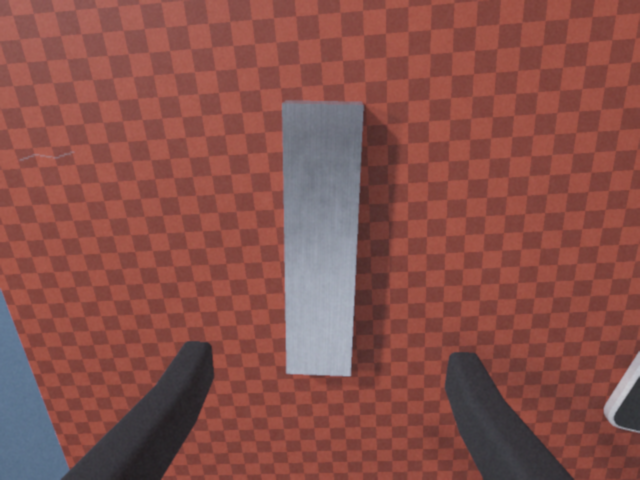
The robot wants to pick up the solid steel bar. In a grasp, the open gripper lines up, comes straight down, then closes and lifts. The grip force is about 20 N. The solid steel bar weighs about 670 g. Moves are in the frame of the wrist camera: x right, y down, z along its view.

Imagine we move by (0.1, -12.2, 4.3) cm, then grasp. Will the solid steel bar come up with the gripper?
No

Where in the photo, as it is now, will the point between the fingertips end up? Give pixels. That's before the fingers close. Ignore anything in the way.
(328, 62)

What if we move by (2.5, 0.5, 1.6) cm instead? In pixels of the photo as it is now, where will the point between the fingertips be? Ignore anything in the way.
(394, 368)

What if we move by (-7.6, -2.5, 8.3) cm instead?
(182, 275)
